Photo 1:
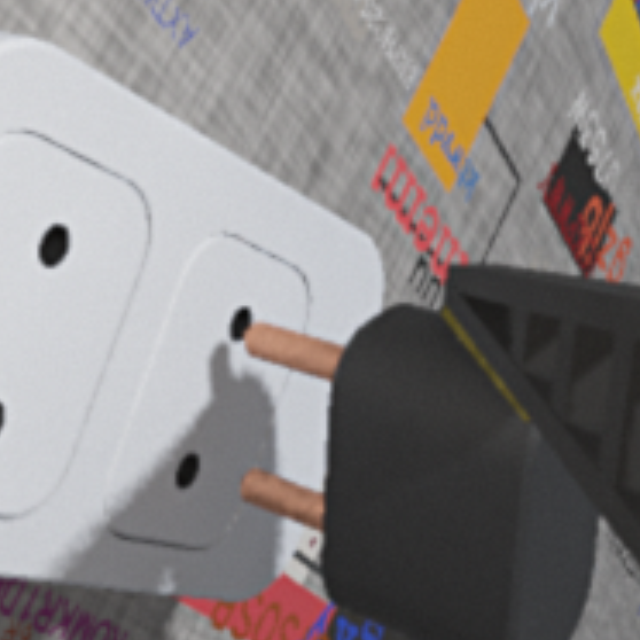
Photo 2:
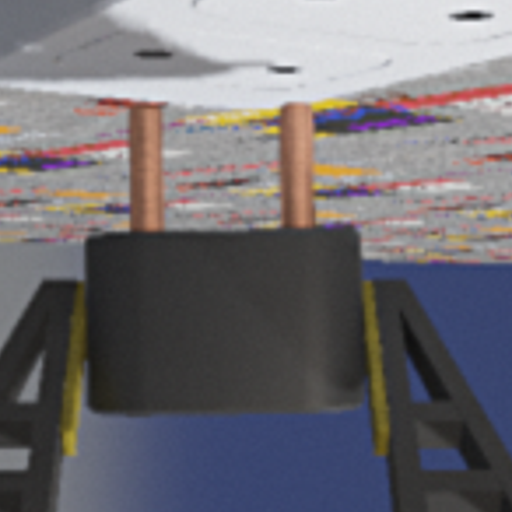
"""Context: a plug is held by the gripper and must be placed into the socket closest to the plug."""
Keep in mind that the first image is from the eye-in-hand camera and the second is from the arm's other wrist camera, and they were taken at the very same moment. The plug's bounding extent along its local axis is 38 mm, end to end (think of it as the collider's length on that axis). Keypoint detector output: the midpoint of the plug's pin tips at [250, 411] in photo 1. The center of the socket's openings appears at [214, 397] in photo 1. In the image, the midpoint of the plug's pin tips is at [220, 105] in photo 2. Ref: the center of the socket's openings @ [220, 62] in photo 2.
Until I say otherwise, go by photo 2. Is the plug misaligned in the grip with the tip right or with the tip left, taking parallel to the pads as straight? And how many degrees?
left, 1°
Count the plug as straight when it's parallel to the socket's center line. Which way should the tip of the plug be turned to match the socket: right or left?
Right
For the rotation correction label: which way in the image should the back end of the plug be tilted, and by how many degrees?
Left, 2°
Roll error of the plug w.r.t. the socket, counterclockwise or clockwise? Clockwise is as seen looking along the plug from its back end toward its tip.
counterclockwise
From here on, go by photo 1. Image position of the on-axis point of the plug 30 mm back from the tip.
[488, 495]
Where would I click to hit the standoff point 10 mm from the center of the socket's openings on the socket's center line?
[282, 424]
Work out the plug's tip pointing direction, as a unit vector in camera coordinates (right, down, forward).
[-0.72, -0.18, 0.67]
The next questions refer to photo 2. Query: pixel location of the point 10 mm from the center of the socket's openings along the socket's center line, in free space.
[219, 140]
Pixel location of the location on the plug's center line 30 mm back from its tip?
[224, 342]
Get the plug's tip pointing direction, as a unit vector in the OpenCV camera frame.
[-0.02, -1.00, 0.03]
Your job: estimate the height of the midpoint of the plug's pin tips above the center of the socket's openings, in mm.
5.5 mm
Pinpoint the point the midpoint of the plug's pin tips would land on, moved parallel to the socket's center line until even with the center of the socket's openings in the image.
[220, 62]
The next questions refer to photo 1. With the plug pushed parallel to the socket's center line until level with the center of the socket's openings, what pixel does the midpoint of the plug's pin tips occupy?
[213, 397]
